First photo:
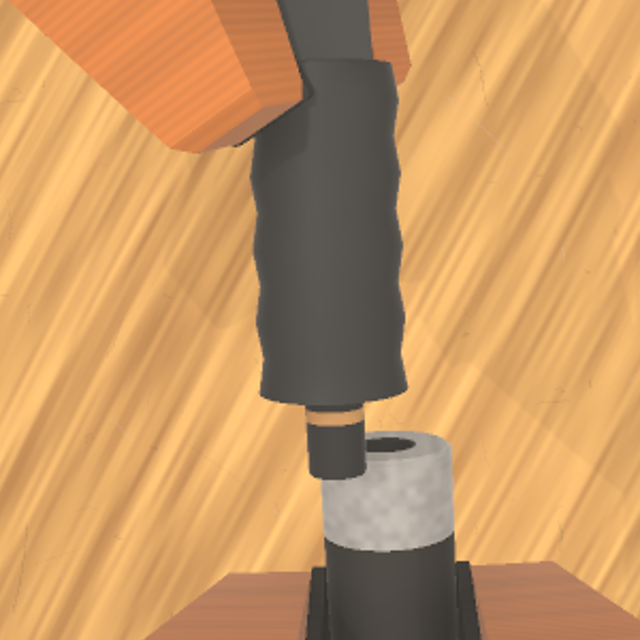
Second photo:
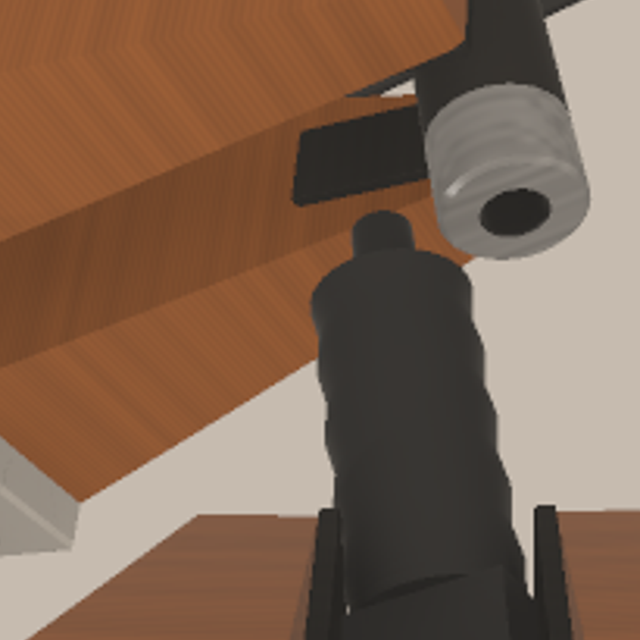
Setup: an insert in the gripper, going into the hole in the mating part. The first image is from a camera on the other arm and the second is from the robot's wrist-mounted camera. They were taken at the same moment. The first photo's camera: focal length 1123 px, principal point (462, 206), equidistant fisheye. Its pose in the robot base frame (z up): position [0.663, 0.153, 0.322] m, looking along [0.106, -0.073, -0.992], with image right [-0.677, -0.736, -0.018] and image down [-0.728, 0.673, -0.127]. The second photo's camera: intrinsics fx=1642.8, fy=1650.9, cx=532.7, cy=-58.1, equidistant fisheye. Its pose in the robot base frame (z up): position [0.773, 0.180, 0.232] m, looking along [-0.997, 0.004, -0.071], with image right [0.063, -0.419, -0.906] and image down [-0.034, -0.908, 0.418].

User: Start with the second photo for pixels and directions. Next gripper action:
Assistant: Shift the insert 9 mm right and 1 mm to the far side. Then guide it straight in.

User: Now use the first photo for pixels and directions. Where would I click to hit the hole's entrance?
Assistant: (385, 444)

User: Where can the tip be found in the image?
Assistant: (337, 472)

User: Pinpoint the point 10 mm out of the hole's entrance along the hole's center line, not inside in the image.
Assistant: (380, 320)

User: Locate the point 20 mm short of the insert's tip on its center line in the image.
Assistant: (325, 194)

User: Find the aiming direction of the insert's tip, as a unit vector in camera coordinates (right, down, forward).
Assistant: [0.03, 1.00, 0.03]

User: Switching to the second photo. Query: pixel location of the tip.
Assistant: (381, 230)

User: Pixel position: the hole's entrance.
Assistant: (515, 213)

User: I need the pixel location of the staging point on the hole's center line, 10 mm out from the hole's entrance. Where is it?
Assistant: (541, 330)

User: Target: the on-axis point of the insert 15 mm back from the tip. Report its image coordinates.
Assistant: (408, 414)

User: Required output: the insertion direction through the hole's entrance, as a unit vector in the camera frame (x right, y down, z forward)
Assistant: [-0.17, -0.63, 0.76]

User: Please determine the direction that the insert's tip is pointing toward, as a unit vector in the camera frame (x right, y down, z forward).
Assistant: [-0.17, -0.63, 0.76]

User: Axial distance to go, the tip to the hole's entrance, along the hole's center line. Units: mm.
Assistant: 0 mm

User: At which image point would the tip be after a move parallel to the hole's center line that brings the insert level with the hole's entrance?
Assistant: (381, 228)

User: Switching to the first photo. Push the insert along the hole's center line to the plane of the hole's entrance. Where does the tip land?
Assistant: (337, 474)
